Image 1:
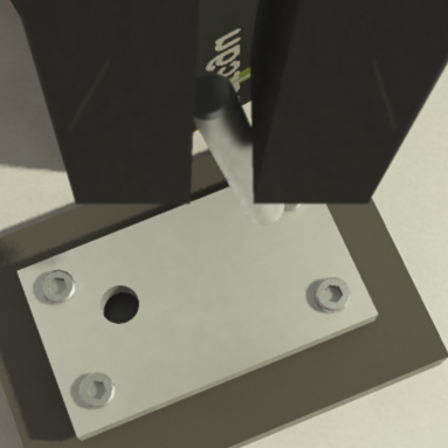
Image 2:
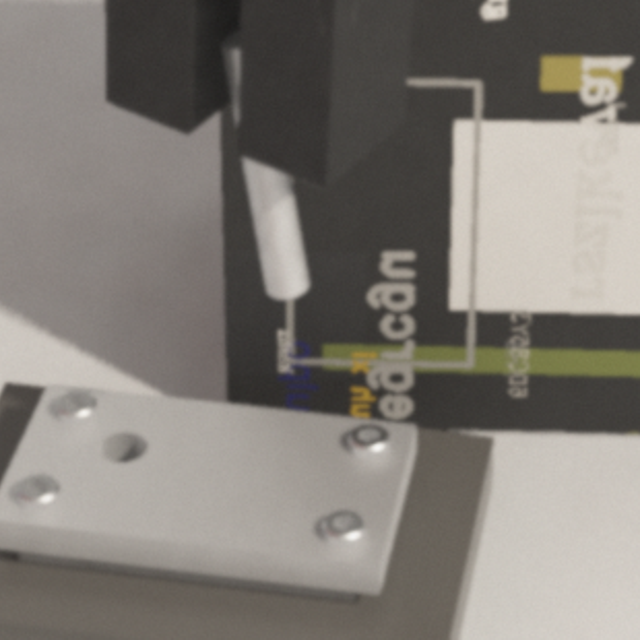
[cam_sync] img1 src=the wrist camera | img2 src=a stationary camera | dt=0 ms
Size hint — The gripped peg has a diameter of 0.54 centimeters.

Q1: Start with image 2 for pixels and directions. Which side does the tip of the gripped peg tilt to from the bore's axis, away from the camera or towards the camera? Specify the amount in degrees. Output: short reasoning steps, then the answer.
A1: Tip at (288, 290)
10 mm back along its center line: (276, 220)
If it were straight, that would be at (288, 224)
The difference has a component of 5.9 px away from the camera
At about 4.46 px/mm, that's 5.9 / 4.46 = 1.3 mm
Its back end leans asin(1.3 / 10) = 7° that way, so its tip points towards the camera
Answer: towards, 7 degrees

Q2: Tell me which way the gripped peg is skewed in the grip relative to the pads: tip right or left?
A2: right

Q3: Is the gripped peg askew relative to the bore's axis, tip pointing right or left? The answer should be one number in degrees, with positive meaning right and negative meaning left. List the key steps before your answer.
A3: Tip at (288, 290)
10 mm back along its center line: (276, 220)
If it were straight, that would be at (288, 224)
The difference has a component of 11.6 px left
At about 8.07 px/mm, that's 11.6 / 8.07 = 1.4 mm
Its back end leans asin(1.4 / 10) = 8° that way, so its tip points right
Answer: 8

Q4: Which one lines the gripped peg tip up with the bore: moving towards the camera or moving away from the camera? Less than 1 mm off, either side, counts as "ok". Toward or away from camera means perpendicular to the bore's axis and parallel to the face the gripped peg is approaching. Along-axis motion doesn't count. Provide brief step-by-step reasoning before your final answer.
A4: Image 2: tip at (288, 290), bore at (123, 447)
Image 1: tip at (265, 207), bore at (119, 304)
Let g be the gap along the axis, d the offset away from image 2's camera, and s the offset to the right in image 2
s ≈ 21.9 mm
In image 2 it looks 18.0 mm out along the axis: 0.79 g + 0.62 d - 0.02 s = 18.0
In image 1 it looks 3.5 mm out along the axis: 0.25 g + 0.95 d + 0.18 s = 3.5
Solving: g = 29.9 mm, d = -8.3 mm
Answer: away
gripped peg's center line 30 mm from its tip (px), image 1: (218, 114)
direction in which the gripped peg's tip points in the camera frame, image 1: [0.25, 0.31, 0.92]
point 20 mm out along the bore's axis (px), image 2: (117, 324)
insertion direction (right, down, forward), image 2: [-0.01, 0.87, 0.49]
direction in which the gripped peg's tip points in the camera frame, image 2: [0.14, 0.92, 0.37]
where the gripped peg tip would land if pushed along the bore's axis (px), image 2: (290, 481)
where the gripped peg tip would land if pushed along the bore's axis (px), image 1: (259, 267)
